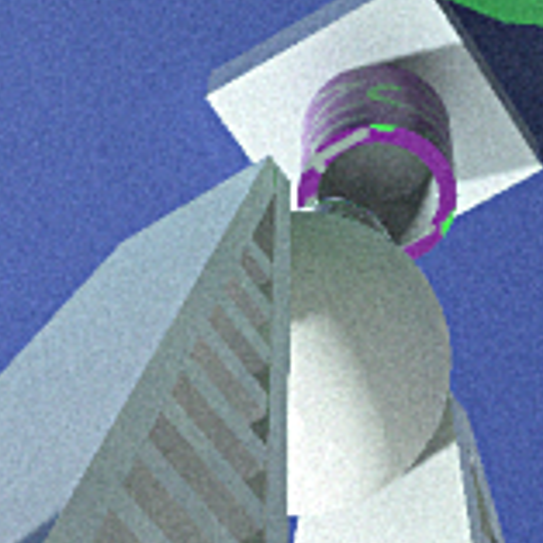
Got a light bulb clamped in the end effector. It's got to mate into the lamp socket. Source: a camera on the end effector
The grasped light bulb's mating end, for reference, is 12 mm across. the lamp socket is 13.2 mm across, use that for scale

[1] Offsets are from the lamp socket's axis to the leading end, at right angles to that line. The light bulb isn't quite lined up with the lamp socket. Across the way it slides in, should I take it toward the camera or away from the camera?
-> away

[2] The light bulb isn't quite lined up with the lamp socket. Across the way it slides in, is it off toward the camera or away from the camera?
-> toward

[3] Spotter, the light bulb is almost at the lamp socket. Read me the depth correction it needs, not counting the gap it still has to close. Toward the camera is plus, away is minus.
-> -1.6 mm

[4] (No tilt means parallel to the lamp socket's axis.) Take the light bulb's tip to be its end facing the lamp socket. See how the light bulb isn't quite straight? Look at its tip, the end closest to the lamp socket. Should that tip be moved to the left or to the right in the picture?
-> Left

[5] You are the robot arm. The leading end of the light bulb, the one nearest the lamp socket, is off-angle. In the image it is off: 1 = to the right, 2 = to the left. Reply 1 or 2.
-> 1

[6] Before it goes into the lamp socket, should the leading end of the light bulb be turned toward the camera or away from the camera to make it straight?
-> toward

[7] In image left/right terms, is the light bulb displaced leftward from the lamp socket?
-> Yes

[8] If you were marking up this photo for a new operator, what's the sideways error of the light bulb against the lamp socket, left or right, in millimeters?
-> Left, 4.3 mm

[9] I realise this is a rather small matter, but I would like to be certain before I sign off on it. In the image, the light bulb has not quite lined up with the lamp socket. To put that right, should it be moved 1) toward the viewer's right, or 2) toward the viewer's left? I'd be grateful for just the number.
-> 1
